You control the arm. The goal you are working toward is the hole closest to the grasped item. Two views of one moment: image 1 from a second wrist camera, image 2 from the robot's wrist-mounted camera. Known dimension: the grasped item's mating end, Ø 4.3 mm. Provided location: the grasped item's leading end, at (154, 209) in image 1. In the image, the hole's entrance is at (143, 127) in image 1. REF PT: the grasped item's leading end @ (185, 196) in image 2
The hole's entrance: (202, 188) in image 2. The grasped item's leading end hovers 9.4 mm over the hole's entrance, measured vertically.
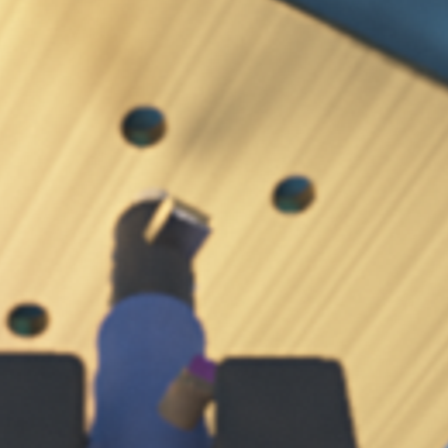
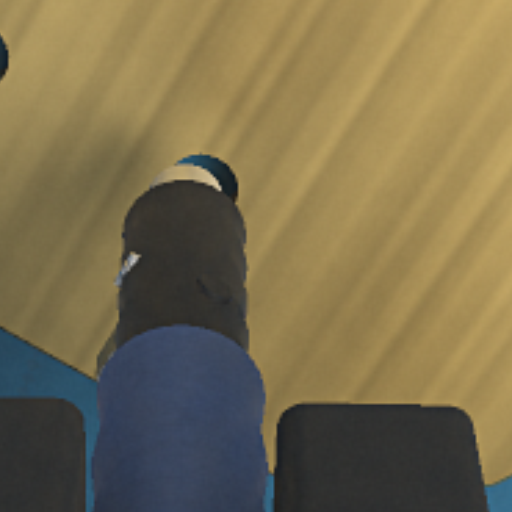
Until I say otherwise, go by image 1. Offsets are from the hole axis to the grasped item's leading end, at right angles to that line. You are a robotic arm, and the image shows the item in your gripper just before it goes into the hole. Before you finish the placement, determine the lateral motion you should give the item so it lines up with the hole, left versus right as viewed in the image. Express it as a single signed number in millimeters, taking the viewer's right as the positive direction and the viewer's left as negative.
+1 mm
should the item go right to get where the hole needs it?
yes
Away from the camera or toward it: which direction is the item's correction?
Toward the camera.
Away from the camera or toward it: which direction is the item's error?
Away from the camera.
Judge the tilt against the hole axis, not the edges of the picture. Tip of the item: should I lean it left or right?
Left.
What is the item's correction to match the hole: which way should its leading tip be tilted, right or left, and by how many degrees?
Left, 6 degrees
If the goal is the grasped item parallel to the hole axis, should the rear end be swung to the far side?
yes
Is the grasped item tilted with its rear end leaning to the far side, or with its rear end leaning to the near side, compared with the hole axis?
near side
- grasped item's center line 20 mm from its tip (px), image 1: (151, 324)
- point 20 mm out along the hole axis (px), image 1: (168, 242)
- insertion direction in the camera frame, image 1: [-0.11, -0.59, 0.80]
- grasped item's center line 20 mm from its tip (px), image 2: (181, 369)
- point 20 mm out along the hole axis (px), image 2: (160, 321)
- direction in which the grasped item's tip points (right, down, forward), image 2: [0.00, -0.53, 0.85]
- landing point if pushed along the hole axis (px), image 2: (203, 140)
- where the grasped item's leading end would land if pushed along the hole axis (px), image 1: (143, 157)
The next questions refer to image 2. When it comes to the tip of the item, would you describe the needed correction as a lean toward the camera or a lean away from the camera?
Away
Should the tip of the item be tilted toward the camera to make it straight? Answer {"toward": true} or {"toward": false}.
{"toward": false}
